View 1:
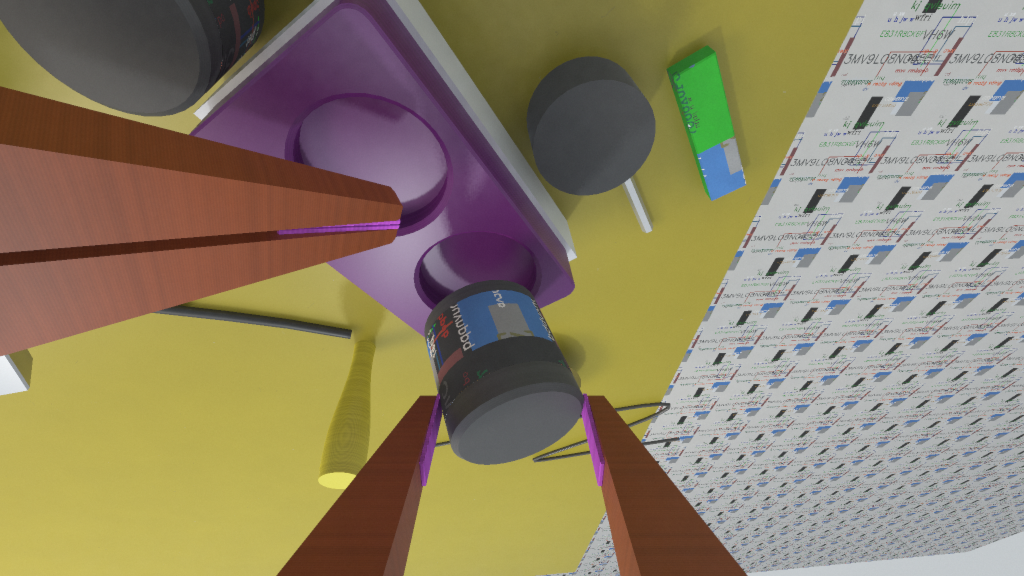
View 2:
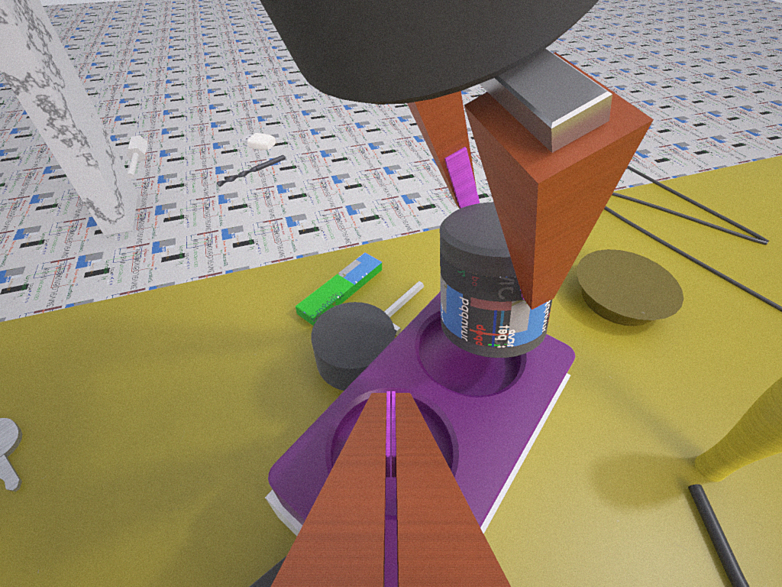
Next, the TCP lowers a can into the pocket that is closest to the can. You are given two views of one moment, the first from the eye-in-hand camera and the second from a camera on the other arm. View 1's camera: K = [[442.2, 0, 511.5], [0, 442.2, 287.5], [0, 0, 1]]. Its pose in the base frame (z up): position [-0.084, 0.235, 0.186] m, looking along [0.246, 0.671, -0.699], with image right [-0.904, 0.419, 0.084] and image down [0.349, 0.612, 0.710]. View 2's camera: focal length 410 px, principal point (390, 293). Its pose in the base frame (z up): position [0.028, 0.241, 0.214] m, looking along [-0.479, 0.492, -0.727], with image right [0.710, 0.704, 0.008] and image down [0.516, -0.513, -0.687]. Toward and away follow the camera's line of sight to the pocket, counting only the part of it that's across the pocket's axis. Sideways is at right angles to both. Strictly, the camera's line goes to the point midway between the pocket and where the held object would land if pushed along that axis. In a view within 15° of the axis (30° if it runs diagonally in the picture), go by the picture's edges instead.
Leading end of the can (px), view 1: (480, 319)
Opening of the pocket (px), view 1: (478, 281)
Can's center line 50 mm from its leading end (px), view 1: (519, 425)
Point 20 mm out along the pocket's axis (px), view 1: (480, 317)
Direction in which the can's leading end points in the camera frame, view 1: [-0.31, -0.67, 0.67]
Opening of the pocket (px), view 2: (470, 347)
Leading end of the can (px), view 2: (492, 325)
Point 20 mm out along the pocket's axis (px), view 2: (476, 321)
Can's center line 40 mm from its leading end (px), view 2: (498, 249)
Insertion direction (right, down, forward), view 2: [-0.01, 0.69, 0.73]
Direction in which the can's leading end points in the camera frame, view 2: [0.08, 0.82, 0.56]
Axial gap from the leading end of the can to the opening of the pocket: 13 mm
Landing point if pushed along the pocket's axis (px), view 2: (487, 342)
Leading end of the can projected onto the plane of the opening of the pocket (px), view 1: (479, 297)
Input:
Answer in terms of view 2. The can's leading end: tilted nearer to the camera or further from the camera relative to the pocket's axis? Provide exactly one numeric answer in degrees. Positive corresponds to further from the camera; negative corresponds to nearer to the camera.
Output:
-10
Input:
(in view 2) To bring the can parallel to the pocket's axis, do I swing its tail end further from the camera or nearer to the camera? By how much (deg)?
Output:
Nearer, 10°
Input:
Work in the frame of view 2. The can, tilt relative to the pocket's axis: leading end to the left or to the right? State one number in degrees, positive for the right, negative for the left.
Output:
9
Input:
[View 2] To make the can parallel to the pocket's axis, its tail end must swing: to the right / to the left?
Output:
Right
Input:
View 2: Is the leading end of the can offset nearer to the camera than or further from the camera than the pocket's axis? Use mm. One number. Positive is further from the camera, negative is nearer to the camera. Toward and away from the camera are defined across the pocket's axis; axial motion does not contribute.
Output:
6
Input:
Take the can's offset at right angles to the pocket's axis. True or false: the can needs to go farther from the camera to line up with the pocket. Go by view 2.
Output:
False
